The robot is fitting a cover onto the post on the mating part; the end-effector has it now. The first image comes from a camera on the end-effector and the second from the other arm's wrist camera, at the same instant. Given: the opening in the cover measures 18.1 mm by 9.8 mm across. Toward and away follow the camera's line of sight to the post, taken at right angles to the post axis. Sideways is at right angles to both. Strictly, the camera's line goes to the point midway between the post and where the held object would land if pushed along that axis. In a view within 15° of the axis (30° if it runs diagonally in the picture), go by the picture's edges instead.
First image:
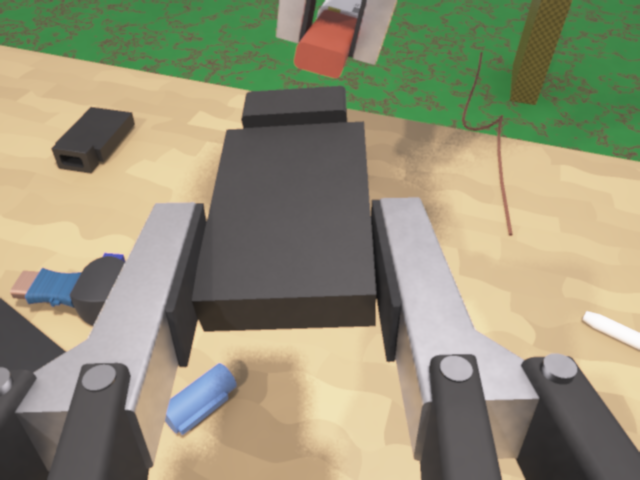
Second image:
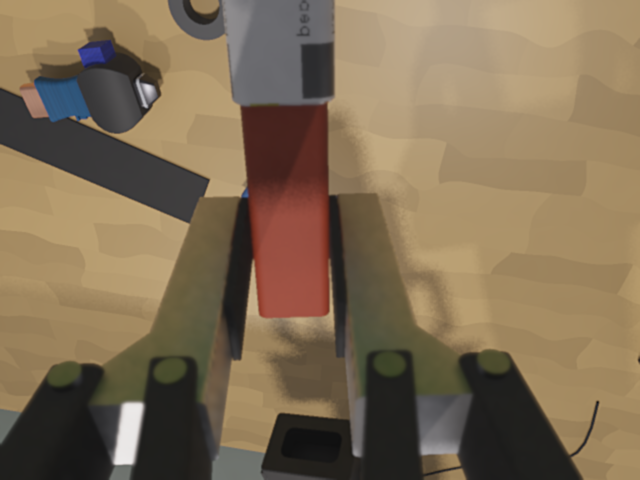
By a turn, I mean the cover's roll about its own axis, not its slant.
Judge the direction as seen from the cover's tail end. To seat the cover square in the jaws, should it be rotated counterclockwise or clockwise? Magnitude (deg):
4° clockwise

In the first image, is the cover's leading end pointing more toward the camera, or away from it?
away
